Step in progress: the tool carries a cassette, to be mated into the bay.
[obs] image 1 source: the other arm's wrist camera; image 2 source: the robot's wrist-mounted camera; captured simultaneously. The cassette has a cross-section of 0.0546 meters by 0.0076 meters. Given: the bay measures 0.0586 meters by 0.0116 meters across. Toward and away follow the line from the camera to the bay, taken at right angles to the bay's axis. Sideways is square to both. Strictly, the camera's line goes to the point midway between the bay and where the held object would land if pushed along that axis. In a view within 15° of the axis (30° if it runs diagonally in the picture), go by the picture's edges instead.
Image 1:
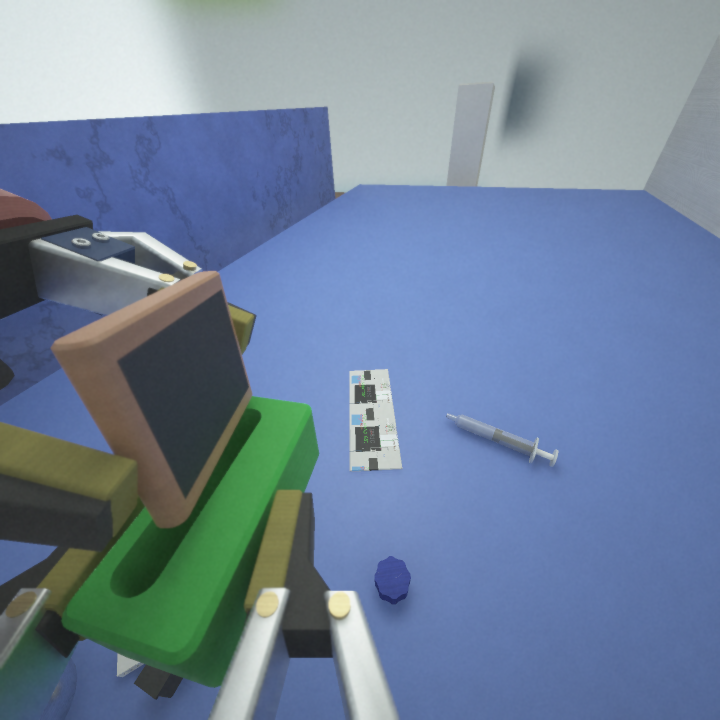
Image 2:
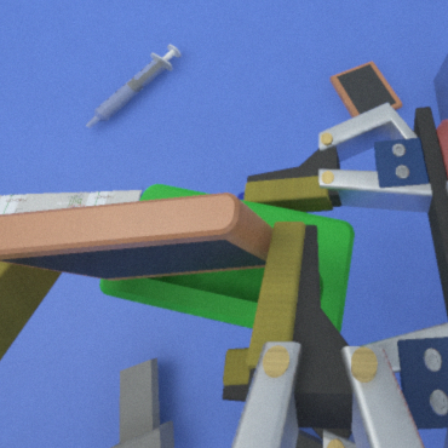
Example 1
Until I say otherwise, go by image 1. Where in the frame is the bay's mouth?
(202, 478)

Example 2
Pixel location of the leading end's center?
(216, 443)

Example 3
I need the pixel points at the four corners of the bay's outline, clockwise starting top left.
(237, 406), (266, 411), (142, 602), (99, 589)

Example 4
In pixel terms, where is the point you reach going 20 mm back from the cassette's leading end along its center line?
(195, 389)

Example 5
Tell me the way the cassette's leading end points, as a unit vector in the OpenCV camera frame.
[0.06, 0.88, 0.47]

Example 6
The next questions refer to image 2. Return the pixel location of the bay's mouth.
(227, 272)

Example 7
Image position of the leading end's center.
(197, 258)

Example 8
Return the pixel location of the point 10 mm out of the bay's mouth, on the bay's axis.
(220, 266)

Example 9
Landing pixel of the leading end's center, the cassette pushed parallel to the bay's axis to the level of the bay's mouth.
(202, 262)

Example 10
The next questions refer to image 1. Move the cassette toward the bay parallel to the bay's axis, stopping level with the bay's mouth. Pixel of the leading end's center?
(222, 456)

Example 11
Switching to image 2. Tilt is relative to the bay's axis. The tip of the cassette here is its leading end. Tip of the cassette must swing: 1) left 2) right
1

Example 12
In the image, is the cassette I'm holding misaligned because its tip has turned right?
Yes

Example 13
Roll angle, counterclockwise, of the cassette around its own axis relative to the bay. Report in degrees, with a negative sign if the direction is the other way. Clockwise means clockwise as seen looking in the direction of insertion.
13.7

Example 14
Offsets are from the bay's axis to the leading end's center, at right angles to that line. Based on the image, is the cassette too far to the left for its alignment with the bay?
Yes

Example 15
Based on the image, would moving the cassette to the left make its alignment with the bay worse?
Yes

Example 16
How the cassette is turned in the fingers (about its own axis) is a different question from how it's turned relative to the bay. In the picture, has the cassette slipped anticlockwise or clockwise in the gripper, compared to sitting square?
anticlockwise

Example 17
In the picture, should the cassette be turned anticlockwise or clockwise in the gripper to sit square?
clockwise

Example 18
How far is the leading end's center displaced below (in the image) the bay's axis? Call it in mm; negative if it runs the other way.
-2.6

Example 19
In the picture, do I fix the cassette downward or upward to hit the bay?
Fix it downward in the picture.

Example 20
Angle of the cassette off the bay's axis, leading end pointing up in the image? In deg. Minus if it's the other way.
2.1

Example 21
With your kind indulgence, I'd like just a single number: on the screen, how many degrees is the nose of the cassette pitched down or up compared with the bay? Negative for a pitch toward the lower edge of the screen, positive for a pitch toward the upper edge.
+2.1°
